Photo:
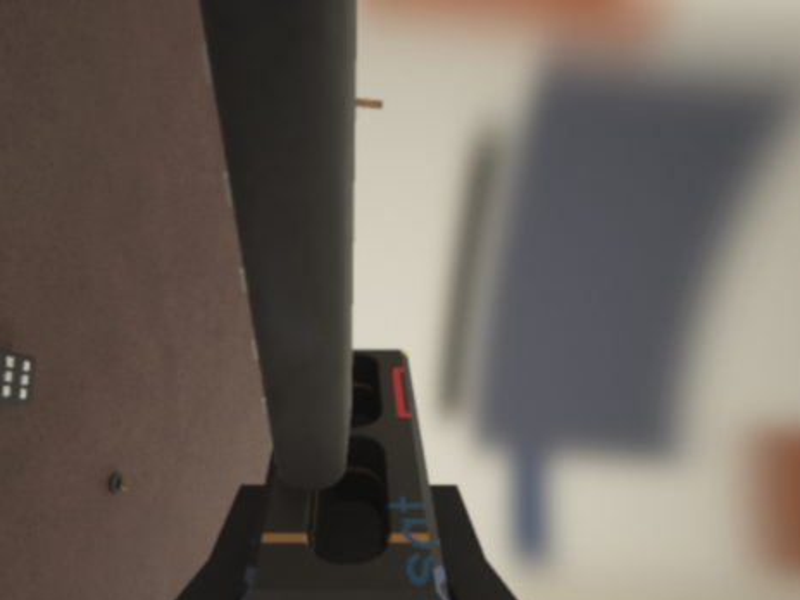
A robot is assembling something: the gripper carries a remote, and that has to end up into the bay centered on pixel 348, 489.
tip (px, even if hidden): (317, 435)

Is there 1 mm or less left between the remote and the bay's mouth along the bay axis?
yes
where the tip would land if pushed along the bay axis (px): (317, 438)
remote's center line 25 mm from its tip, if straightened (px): (309, 337)

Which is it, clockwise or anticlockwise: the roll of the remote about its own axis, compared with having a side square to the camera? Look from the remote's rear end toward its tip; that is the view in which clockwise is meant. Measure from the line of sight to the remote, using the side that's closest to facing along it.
clockwise

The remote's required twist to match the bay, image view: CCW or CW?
CCW

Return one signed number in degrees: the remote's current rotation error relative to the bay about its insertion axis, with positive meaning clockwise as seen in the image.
3

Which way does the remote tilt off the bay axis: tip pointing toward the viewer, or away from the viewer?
away

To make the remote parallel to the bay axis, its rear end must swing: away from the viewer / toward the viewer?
away

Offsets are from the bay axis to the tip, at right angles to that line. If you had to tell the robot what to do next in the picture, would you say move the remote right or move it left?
I'd say move it right.

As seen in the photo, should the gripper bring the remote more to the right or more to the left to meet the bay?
It should bring it more to the right.

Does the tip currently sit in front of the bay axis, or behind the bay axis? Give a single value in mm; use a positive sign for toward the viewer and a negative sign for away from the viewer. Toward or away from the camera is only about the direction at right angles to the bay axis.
-15.6

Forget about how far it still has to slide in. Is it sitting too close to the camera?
No
